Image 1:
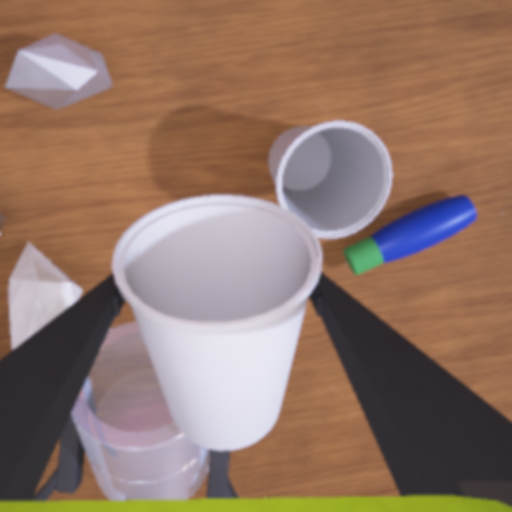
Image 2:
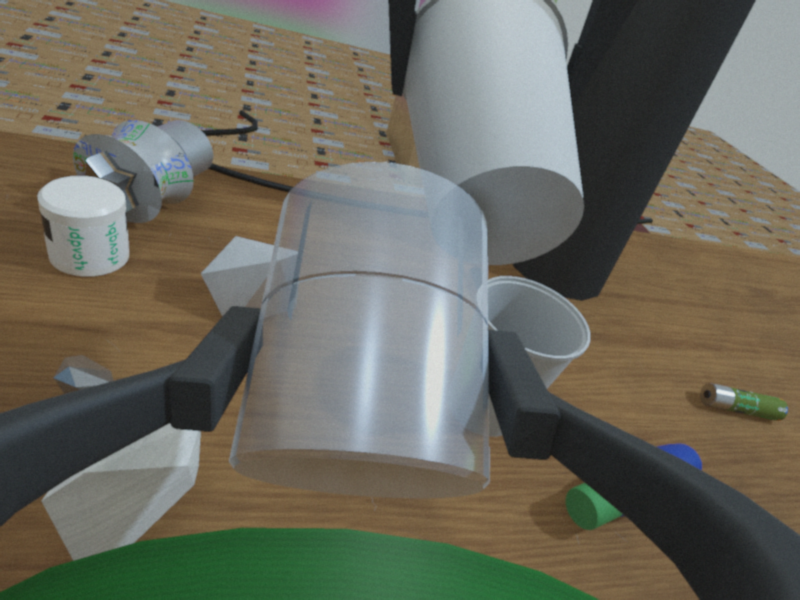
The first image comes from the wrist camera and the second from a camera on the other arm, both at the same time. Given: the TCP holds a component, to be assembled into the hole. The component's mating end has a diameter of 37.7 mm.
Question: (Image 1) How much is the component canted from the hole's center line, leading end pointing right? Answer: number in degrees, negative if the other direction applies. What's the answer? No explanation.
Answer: 3

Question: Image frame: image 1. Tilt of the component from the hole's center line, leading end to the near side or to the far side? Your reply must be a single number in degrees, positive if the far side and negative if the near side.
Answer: -6

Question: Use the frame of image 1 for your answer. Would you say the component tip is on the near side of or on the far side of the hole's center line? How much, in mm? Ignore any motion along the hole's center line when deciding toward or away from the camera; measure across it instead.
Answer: Near side, 12 mm

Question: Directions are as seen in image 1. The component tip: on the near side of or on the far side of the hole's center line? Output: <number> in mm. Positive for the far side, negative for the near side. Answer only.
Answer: -12

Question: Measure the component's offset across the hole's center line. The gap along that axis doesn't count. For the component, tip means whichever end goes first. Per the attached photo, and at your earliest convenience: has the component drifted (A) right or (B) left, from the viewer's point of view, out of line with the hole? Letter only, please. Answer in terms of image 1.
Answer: A

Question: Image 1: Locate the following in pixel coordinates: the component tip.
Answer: (225, 398)

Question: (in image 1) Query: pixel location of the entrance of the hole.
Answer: (142, 377)

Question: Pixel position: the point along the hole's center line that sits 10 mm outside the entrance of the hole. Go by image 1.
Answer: (140, 362)

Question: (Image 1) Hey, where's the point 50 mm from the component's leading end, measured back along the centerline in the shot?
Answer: (219, 293)

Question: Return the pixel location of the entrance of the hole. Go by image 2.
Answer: (384, 231)

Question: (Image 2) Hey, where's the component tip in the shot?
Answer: (506, 221)

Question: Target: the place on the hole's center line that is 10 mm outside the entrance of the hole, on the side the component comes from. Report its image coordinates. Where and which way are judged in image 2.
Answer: (387, 200)

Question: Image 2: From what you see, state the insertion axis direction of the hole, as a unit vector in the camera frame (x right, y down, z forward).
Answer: [-0.07, 0.89, -0.45]

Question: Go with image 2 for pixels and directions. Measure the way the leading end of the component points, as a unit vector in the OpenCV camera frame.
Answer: [0.02, 0.85, -0.52]

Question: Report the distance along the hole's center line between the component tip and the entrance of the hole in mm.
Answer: 2 mm

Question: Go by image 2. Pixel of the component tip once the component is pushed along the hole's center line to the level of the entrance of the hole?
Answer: (506, 229)

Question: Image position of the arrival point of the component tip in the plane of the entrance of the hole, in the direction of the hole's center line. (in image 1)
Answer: (225, 402)

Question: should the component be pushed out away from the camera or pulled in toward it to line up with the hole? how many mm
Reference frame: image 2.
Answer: pushed out away from the camera, 2 mm
